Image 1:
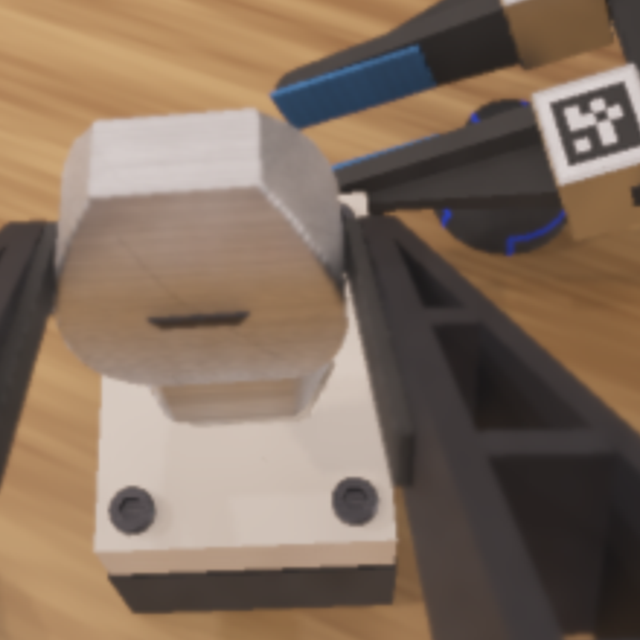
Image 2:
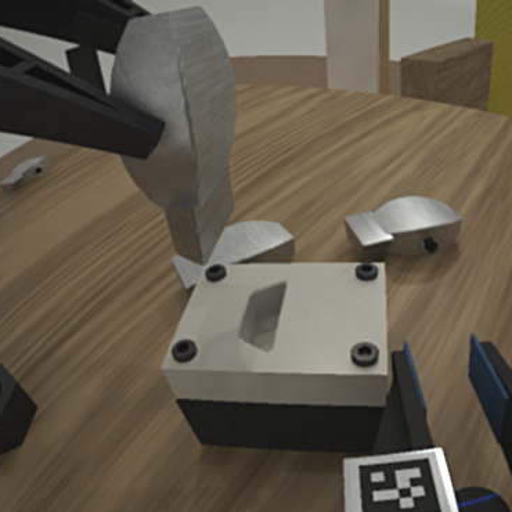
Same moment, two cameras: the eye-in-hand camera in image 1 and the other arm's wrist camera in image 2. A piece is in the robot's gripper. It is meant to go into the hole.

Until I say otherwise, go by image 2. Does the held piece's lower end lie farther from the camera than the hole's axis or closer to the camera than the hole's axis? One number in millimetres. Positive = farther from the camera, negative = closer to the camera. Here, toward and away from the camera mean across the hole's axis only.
+3.9
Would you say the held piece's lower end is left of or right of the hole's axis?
Left
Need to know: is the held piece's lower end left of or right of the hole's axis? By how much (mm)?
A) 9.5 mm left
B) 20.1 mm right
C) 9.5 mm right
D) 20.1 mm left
A
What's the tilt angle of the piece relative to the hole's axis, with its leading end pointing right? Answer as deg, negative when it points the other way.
-2.5
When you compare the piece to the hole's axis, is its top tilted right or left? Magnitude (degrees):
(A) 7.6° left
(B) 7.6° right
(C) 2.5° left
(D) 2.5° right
D
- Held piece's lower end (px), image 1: (235, 387)
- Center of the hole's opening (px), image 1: (247, 390)
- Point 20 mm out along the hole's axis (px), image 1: (237, 336)
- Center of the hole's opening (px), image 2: (261, 313)
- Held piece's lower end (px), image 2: (203, 235)
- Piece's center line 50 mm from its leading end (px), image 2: (168, 27)
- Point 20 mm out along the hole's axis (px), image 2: (248, 254)
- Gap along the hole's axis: 26.4 mm
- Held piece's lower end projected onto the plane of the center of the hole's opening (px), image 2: (226, 313)
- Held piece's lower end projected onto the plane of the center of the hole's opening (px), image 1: (250, 455)
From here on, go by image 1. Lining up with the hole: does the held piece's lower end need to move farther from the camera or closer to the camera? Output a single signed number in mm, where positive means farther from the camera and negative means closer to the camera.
+10.2
